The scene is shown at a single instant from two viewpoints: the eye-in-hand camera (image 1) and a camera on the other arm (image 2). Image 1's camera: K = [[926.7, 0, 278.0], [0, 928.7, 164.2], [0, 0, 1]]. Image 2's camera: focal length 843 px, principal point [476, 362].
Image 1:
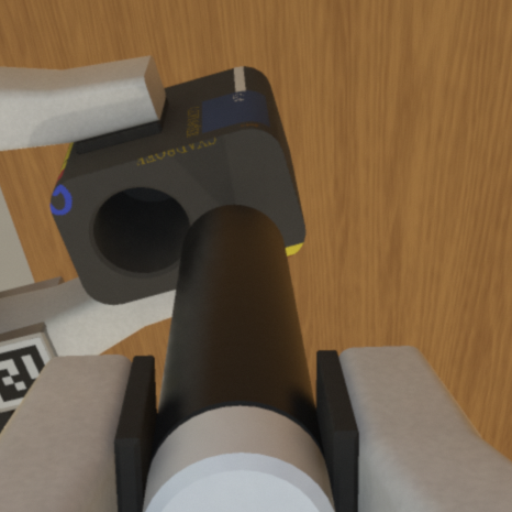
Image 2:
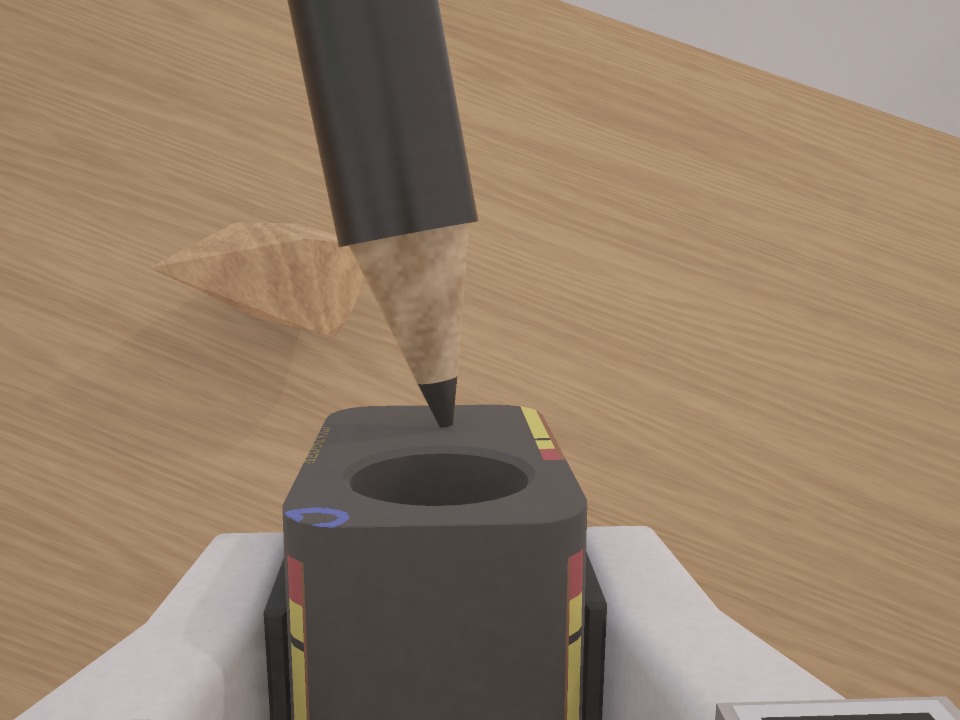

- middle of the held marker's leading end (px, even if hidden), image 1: [233, 213]
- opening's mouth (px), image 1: [142, 232]
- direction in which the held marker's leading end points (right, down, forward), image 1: [-0.05, -0.23, 0.97]
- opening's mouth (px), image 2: [439, 472]
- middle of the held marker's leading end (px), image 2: [446, 425]
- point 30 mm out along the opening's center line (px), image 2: [437, 174]
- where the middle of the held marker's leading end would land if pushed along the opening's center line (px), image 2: [446, 428]
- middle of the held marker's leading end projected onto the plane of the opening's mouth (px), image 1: [232, 212]

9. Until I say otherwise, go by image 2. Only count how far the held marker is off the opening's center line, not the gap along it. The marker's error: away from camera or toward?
Away from the camera.

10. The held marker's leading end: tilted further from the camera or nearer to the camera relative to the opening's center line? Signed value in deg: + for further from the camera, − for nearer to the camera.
-2

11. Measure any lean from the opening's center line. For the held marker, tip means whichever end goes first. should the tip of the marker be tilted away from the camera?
yes

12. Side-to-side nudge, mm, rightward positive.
-0.8 mm

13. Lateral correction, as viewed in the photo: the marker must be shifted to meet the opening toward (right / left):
Left

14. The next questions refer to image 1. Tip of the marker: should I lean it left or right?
Left.
